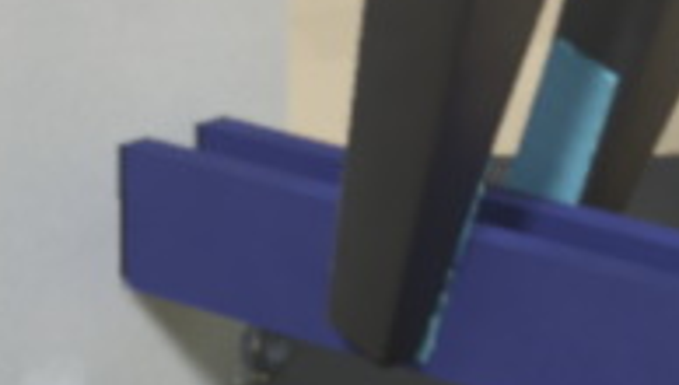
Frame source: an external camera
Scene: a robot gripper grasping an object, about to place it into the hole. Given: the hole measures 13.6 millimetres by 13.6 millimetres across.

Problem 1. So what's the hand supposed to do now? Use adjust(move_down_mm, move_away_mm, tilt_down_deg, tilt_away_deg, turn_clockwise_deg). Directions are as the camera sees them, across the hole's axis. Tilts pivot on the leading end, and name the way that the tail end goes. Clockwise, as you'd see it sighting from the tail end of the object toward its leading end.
adjust(0.2, 0.1, 0, 0, 0)
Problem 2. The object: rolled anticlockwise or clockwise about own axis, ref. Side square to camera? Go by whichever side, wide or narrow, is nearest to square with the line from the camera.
Anticlockwise
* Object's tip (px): x=175, y=201
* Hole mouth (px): x=173, y=203
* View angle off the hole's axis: 47 degrees
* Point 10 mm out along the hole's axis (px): x=254, y=225
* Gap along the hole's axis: 0.2 mm
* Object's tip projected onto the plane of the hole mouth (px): x=173, y=200
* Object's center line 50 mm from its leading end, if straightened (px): x=600, y=317
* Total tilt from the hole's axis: 0 degrees
